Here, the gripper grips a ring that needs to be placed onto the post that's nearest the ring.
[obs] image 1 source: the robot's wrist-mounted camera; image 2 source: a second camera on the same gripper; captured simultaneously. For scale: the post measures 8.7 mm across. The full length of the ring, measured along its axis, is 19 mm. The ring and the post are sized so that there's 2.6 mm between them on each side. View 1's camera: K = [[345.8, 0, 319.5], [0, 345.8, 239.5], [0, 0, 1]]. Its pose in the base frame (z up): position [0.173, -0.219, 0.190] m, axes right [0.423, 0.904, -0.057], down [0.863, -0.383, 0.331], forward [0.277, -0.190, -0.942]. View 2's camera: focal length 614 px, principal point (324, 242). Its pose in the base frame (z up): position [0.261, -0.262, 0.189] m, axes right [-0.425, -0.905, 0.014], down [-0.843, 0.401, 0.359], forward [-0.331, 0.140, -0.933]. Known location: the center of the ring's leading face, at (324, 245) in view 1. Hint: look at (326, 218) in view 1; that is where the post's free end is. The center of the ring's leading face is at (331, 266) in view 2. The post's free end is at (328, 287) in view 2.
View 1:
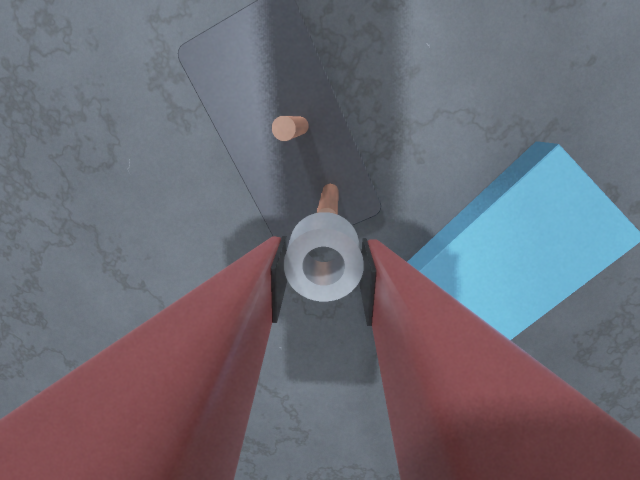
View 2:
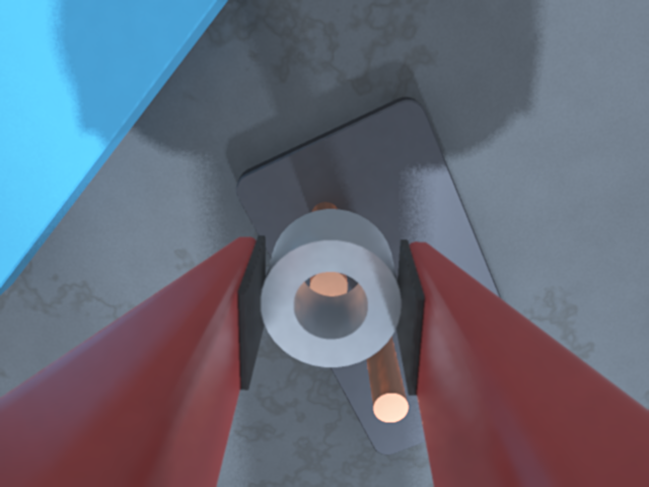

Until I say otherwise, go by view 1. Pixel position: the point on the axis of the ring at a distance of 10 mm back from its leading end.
(323, 255)
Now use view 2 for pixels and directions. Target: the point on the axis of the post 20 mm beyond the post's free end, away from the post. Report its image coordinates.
(330, 329)
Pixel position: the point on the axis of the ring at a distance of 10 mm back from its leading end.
(331, 285)
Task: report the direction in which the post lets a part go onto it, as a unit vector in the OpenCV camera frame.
[-0.01, -0.36, 0.93]
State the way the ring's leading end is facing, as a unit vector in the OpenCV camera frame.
[0.02, -0.34, 0.94]
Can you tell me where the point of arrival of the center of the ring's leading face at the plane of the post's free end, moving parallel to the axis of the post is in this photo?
(331, 253)
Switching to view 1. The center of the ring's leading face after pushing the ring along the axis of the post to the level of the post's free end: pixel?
(325, 238)
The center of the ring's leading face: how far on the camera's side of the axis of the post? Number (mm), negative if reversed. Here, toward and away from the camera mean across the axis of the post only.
-8
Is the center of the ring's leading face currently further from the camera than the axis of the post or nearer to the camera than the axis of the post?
further
